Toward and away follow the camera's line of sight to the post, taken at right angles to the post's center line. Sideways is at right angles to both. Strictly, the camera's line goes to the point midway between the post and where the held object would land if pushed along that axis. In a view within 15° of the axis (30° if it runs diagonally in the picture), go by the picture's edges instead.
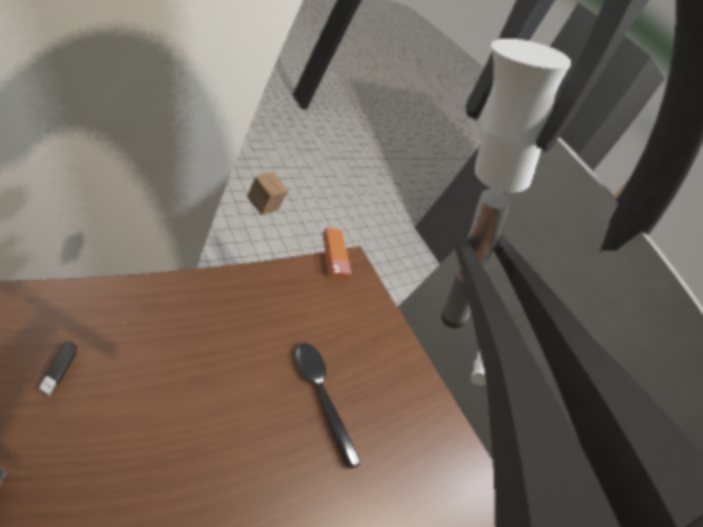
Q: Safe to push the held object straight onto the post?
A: Yes. It's lined up and straight, so slide it straight on.
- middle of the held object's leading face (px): [502, 175]
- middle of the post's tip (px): [495, 198]
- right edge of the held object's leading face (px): [529, 183]
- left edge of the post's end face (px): [481, 194]
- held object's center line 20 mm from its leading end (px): [517, 118]
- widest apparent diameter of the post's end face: 30 px
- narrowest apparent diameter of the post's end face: 18 px
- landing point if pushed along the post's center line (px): [495, 198]
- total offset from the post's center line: 0.0000 m
